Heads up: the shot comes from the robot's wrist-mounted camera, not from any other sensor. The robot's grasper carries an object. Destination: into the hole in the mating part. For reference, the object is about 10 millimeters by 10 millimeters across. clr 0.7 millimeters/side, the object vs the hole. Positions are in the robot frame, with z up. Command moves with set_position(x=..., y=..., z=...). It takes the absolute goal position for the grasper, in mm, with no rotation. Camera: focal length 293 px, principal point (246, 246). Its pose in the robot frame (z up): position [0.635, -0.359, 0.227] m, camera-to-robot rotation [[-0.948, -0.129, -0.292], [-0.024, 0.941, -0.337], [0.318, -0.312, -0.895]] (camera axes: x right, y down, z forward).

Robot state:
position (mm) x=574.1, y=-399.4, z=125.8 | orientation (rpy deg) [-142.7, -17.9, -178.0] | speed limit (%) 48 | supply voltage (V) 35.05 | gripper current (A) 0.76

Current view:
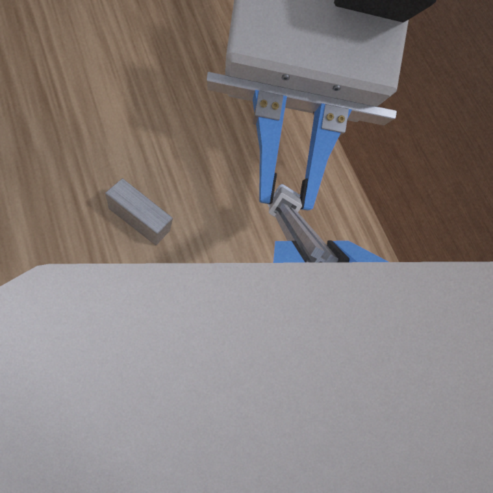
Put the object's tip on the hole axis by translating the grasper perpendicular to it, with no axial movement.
set_position(x=574.4, y=-400.4, z=126.7)
